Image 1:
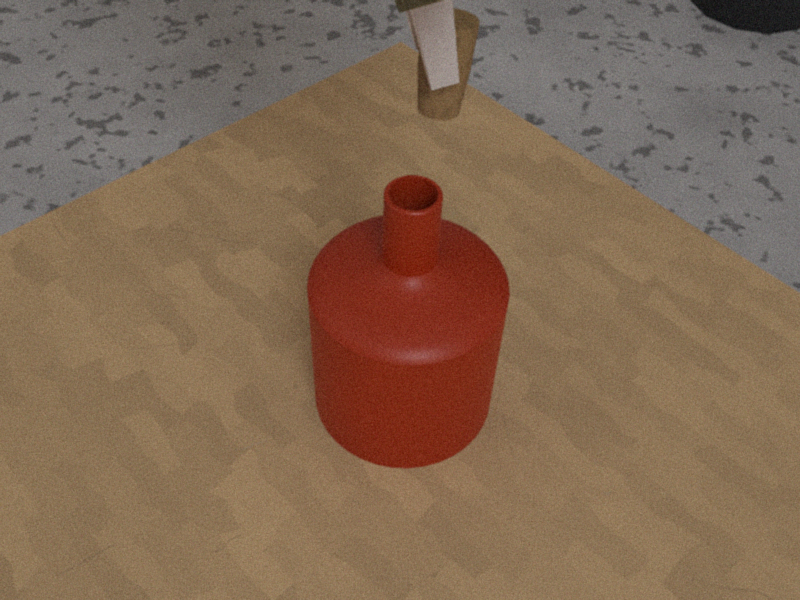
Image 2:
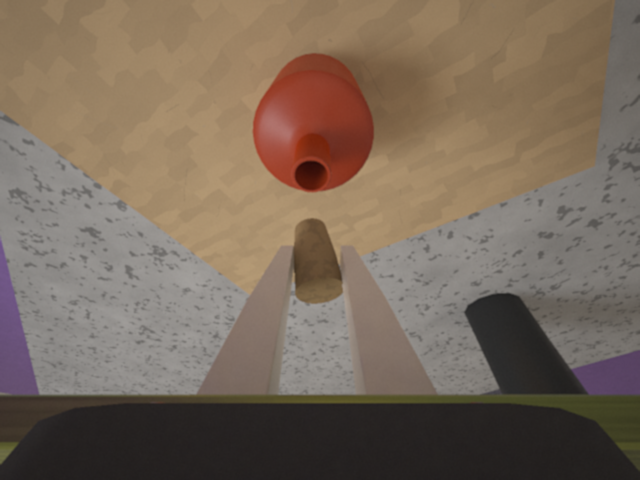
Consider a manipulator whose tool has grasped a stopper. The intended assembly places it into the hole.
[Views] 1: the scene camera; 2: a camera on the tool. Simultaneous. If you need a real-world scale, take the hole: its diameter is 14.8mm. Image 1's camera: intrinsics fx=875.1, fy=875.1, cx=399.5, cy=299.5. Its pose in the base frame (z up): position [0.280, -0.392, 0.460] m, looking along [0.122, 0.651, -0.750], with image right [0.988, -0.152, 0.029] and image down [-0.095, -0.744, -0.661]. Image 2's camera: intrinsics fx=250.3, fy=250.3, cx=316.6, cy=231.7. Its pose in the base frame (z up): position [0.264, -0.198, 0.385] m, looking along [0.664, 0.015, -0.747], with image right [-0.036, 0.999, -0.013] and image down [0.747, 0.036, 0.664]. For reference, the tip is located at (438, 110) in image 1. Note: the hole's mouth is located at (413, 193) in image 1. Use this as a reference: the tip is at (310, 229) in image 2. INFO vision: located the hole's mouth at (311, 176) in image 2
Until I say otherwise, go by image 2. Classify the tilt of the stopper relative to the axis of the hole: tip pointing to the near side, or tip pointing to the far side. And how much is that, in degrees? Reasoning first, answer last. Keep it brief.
If it were straight, the stopper would be seen about 41° from end-on
It's seen about 47° from end-on
Its rear end leans 47 - 41 = 6° to the far side, so its tip points to the near side
=> 6° to the near side
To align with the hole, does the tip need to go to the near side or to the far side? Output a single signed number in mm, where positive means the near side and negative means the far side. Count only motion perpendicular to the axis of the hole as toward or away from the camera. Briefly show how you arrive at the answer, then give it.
Image 2: tip at (310, 229), hole at (311, 176)
Image 1: tip at (438, 110), hole at (413, 193)
Let g be the gap along the axis, d the offset away from image 2's camera, and s the offset to the right in image 2
s ≈ 0.9 mm
In image 2 it looks 19.2 mm out along the axis: 0.49 g + 0.87 d - 0.01 s = 19.2
In image 1 it looks 23.0 mm out along the axis: 0.75 g + 0.11 d + 0.65 s = 23.0
Solving: g = 29.0 mm, d = 5.7 mm
=> +5.7
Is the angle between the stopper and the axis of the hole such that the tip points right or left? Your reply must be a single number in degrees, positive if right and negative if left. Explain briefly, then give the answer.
Tip at (310, 229)
20 mm back along its center line: (317, 275)
If it were straight, that would be at (308, 272)
The difference has a component of 9.6 px right
At about 3.21 px/mm, that's 9.6 / 3.21 = 3.0 mm
Its rear end leans asin(3.0 / 20) = 9° that way, so its tip points left
=> -9
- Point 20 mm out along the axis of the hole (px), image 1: (416, 139)
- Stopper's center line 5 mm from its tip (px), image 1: (440, 93)
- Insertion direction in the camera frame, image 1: [-0.03, 0.66, 0.75]
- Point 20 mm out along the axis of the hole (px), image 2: (309, 202)
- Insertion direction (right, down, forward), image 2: [0.01, -0.66, 0.75]
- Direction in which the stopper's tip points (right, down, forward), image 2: [-0.13, -0.72, 0.68]
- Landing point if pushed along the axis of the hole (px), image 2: (312, 187)
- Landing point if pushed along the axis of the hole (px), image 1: (432, 190)
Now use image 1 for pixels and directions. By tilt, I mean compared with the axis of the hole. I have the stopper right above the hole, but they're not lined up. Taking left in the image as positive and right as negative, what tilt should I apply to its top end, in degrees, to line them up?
3°
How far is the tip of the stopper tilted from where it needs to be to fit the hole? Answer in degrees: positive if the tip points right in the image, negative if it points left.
-3°
